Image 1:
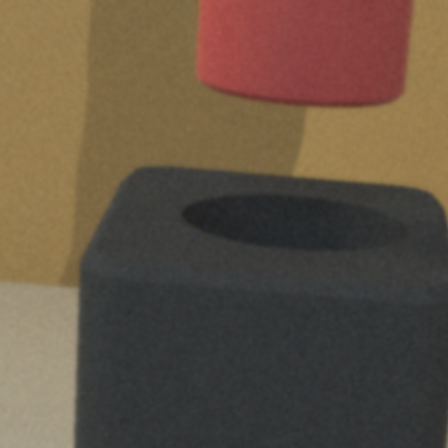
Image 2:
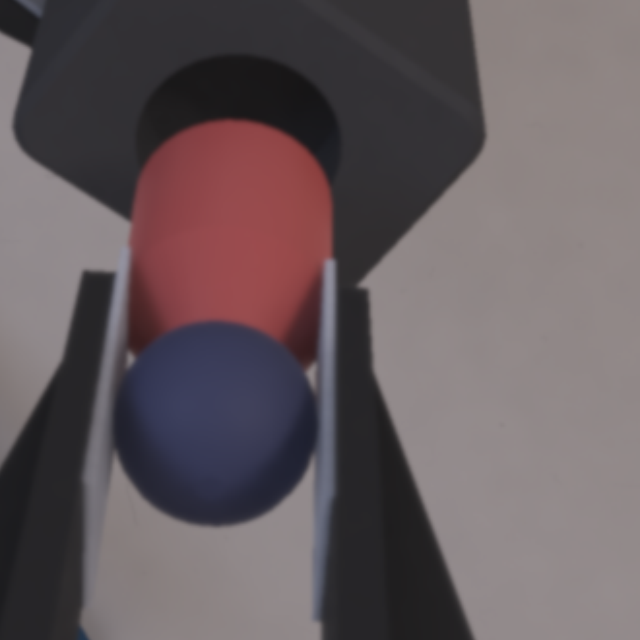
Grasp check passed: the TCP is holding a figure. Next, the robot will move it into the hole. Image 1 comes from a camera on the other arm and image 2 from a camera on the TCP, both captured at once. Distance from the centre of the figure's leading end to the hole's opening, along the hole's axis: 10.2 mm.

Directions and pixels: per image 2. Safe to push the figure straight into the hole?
Yes. It's lined up and straight, so guide it straight in.
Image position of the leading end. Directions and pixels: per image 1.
(300, 88)
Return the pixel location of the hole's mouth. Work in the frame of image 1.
(295, 221)
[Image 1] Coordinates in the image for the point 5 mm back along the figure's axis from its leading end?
(305, 20)
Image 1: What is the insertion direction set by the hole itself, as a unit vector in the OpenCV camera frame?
[-0.08, 0.92, 0.38]
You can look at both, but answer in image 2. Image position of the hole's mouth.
(238, 146)
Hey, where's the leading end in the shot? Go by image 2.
(233, 203)
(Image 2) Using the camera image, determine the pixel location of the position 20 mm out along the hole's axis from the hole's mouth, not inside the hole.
(228, 274)
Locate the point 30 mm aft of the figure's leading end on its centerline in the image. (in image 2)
(214, 430)
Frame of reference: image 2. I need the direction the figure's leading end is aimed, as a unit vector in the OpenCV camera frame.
[0.02, -0.53, 0.85]
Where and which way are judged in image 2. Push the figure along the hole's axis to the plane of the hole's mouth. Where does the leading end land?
(238, 141)
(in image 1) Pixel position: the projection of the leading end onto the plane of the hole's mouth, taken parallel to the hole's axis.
(289, 221)
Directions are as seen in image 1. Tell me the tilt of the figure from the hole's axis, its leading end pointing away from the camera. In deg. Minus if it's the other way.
0
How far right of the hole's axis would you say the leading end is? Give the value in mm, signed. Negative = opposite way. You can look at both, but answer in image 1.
0
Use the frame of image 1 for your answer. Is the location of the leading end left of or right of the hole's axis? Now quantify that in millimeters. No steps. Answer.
0 mm
